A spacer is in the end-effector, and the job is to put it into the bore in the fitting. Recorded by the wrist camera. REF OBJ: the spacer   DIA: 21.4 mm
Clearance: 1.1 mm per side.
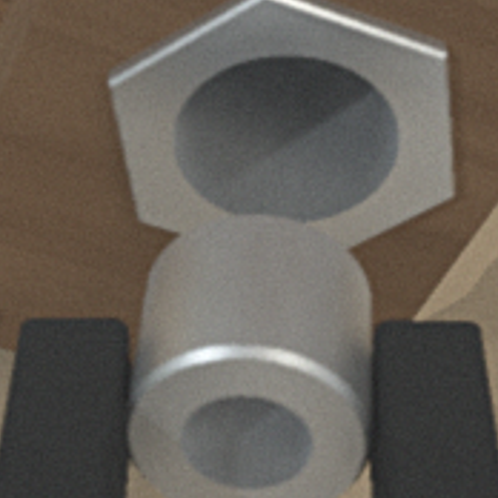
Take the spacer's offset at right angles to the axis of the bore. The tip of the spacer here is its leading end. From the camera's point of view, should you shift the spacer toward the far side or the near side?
The near side
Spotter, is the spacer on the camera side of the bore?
No
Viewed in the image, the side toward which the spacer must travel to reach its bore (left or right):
Right
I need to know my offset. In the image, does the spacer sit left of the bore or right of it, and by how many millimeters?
Left of it, 3 mm
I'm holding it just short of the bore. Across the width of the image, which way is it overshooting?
To the left.
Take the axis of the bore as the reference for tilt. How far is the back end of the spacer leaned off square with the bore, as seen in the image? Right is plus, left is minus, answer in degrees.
-3°
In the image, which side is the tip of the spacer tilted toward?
Right
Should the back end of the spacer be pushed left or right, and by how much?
Right, 3°
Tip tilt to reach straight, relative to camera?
5° toward the camera.
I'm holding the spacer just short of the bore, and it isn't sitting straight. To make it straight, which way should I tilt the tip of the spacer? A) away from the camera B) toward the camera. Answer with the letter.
B
